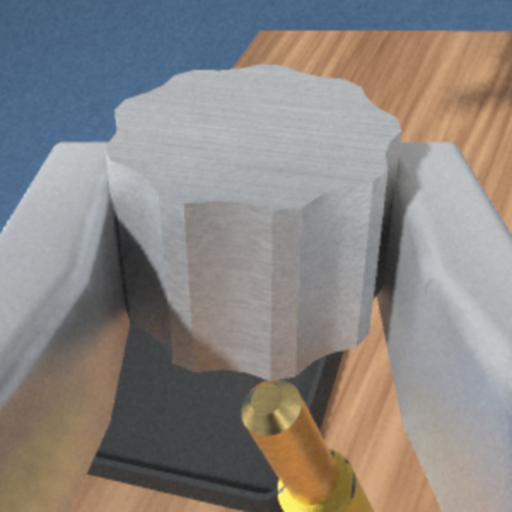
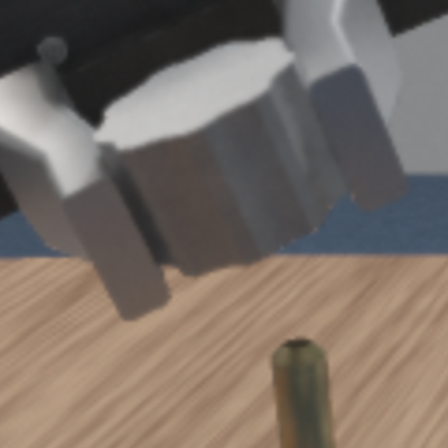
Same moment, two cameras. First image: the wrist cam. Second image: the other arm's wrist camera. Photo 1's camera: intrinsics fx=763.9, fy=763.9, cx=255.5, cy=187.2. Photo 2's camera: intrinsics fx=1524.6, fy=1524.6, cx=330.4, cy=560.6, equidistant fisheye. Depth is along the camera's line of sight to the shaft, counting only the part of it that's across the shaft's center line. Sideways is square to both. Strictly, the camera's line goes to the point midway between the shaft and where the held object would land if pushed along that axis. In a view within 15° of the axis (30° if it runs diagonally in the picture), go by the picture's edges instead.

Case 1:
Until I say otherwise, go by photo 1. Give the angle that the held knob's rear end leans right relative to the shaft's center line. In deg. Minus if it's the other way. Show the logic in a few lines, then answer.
Lower end at (253, 285)
10 mm back along its center line: (253, 207)
If it were straight, that would be at (221, 222)
The difference has a component of 35.1 px right
At about 10.22 px/mm, that's 35.1 / 10.22 = 3.4 mm
Its rear end leans asin(3.4 / 10) = 20° that way, so its lower end points left
Answer: 20

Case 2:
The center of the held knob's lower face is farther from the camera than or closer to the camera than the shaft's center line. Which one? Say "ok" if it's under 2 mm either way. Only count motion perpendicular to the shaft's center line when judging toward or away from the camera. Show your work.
Photo 1: lower end at (253, 285), shaft at (266, 399)
Photo 2: lower end at (252, 218), shaft at (297, 343)
Let g be the gap along the axis, d the offset away from photo 1's camera, and s the offset to the right in photo 1
s ≈ 4.8 mm
In photo 1 it looks 10.6 mm out along the axis: 0.58 g + 0.81 d - 0.03 s = 10.6
In photo 2 it looks 16.7 mm out along the axis: 0.95 g - 0.28 d - 0.15 s = 16.7
Solving: g = 18.4 mm, d = 0.1 mm
Answer: ok
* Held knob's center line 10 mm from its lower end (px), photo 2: (221, 153)
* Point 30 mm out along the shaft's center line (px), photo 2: (274, 124)
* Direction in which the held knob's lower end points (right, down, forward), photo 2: [0.36, 0.72, 0.59]
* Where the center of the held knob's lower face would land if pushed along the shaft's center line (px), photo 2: (266, 352)
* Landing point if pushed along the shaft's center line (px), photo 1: (300, 379)
